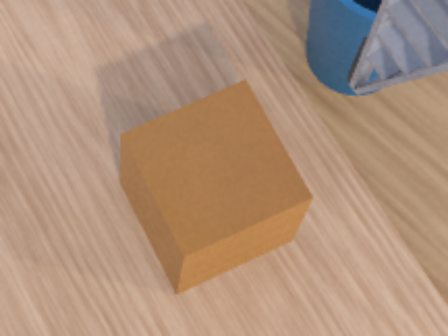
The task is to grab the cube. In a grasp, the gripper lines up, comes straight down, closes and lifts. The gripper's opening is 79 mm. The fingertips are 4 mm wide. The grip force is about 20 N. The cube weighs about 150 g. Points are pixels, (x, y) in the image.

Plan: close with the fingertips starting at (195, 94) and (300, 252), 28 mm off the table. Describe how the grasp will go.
It's held firmly, and lifts cleanly.
